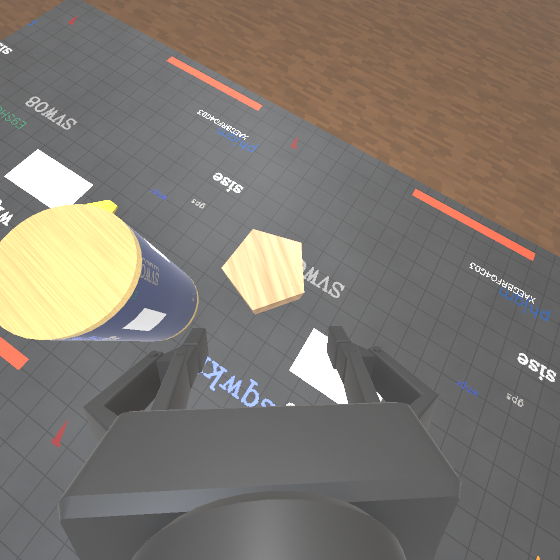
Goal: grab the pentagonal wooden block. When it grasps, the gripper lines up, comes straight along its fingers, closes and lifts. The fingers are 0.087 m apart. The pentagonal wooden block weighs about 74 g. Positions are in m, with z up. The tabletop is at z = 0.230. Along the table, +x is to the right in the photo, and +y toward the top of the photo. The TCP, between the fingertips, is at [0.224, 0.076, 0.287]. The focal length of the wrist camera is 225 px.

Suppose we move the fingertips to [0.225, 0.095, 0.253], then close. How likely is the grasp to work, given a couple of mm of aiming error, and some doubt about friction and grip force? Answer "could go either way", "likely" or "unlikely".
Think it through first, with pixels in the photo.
Open fingertips: [220, 318] and [318, 317]
Their height above the table: 0.023 m
Way in: clear.
The fingers overlap it by 0.003 m from their tips.
They only catch its edge, so the first finger pushes it aside.
Answer: unlikely

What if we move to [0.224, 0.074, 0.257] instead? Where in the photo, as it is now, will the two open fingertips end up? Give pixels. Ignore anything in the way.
[216, 343] and [318, 341]

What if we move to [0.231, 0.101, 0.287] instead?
[219, 305] and [334, 304]

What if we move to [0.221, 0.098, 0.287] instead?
[205, 310] and [321, 308]

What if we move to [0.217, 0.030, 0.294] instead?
[185, 416] and [322, 411]

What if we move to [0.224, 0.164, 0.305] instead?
[211, 218] and [326, 219]
